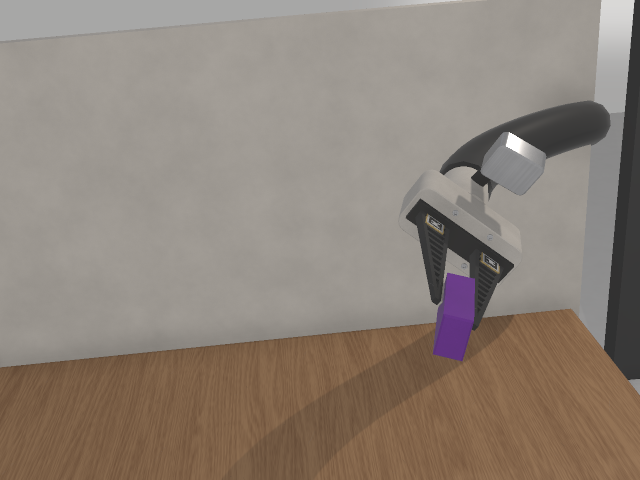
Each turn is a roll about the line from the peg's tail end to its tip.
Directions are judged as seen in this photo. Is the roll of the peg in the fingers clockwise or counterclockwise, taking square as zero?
counterclockwise

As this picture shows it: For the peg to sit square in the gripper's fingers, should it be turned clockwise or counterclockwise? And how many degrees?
clockwise, 24 deg

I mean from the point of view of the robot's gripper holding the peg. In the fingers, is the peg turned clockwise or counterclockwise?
clockwise

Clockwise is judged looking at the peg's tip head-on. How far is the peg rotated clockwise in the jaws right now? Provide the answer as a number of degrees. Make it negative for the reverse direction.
-24
